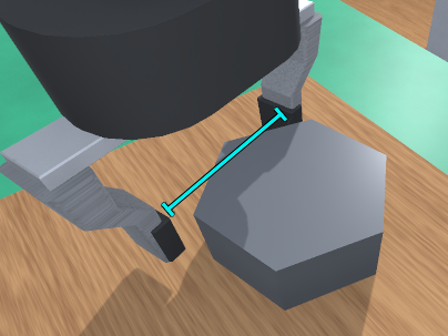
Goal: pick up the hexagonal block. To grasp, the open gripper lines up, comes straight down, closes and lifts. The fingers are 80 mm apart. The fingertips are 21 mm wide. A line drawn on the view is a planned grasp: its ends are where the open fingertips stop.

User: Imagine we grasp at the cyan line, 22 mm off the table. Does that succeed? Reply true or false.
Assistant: false
